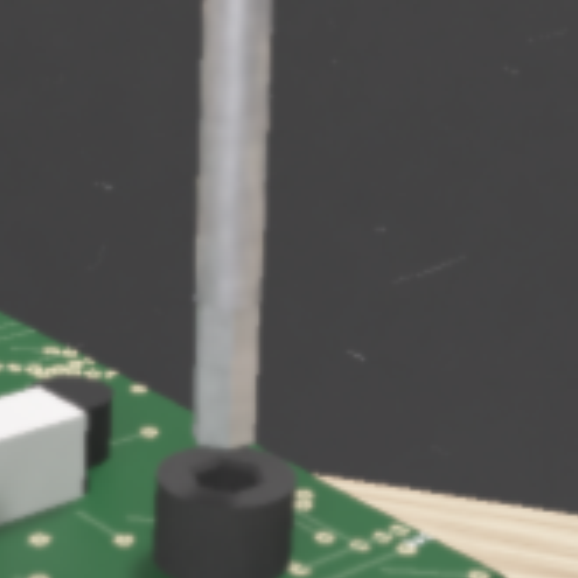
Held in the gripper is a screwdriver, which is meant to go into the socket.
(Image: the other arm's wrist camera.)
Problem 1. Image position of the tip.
(223, 441)
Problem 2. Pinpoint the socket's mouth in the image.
(226, 475)
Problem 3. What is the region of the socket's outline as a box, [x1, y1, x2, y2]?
[194, 460, 258, 489]
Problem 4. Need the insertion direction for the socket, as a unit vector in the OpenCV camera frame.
[-0.07, 0.95, 0.29]
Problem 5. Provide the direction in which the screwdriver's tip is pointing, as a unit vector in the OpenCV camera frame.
[-0.04, 0.98, 0.18]
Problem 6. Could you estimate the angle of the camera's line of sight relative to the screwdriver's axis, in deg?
72
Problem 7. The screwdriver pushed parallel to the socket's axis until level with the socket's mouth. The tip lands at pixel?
(220, 491)
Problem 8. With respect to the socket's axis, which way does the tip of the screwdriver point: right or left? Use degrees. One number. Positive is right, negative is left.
1
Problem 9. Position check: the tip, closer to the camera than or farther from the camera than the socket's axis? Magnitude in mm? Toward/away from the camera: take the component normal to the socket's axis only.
2.7 mm closer
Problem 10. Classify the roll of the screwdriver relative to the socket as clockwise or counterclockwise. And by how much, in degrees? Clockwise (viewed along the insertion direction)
2 deg clockwise
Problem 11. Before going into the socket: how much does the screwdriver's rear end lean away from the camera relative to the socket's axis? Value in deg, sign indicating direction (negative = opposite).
6
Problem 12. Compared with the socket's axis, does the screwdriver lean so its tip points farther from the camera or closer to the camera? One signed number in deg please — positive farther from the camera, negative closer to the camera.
-6
